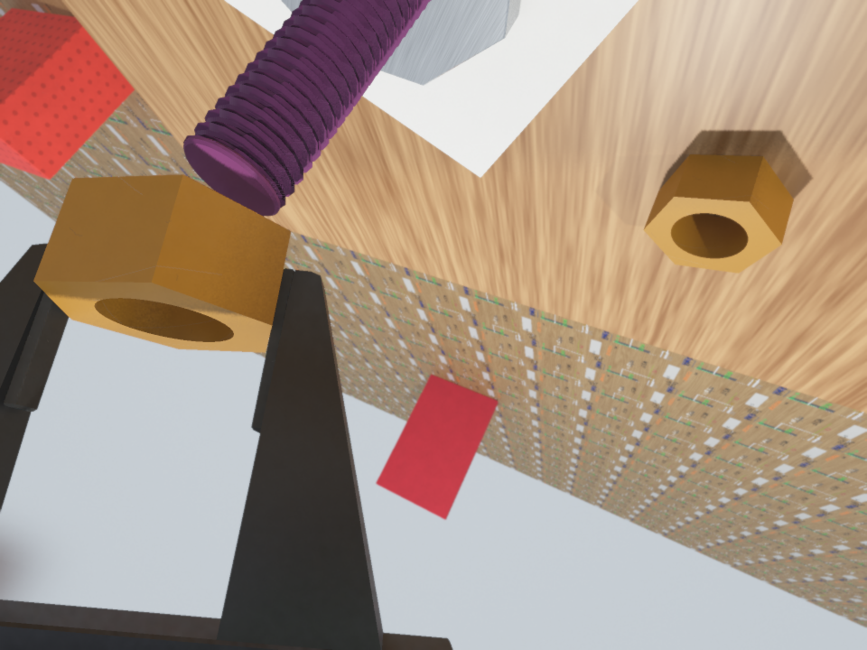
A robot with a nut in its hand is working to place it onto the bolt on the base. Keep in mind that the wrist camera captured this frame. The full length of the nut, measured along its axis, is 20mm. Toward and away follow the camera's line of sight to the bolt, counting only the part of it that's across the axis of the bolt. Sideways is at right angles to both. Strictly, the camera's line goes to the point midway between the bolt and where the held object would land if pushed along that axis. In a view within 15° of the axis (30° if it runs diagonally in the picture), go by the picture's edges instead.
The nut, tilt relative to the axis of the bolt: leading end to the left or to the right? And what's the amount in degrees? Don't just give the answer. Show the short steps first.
Leading end at [192, 231]
20 mm back along its center line: [168, 320]
If it were straight, that would be at [131, 309]
The difference has a component of 35.2 px to the right
At about 5.61 px/mm, that's 35.2 / 5.61 = 6.3 mm
Its back end leans asin(6.3 / 20) = 18° that way, so its leading end points to the left
Answer: left, 18°
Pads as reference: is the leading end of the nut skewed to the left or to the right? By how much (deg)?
0°
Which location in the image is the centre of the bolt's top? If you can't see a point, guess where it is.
[230, 182]
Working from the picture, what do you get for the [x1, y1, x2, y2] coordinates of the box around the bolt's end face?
[184, 143, 274, 216]
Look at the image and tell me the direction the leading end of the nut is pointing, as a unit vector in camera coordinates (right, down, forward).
[0.09, -0.94, 0.33]
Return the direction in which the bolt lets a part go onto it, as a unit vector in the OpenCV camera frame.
[0.44, -0.83, 0.34]
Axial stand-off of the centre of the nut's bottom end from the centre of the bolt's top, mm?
13.8 mm
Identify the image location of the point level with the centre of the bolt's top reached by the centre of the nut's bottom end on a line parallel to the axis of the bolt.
[230, 182]
